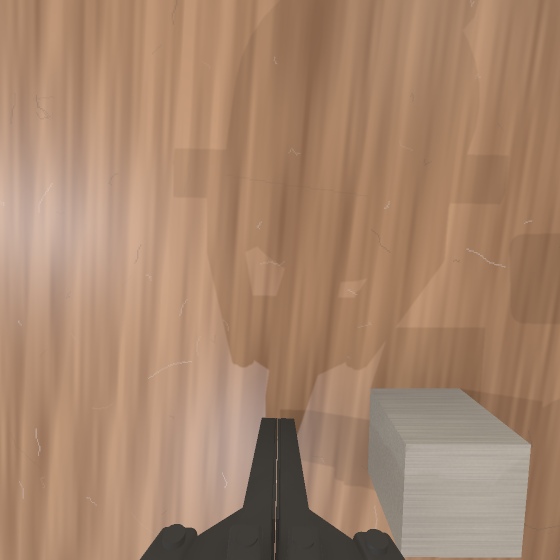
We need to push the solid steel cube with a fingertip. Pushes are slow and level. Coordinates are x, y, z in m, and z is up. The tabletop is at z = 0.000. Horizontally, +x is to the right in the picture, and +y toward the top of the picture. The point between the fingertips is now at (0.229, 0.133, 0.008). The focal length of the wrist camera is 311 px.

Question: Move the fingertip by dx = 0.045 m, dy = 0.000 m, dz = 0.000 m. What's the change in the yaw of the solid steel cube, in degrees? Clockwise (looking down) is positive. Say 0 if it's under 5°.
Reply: 0

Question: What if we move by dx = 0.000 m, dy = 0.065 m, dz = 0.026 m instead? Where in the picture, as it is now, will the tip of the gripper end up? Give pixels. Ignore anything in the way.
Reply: (275, 276)

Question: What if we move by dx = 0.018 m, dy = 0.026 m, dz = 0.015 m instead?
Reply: (335, 395)
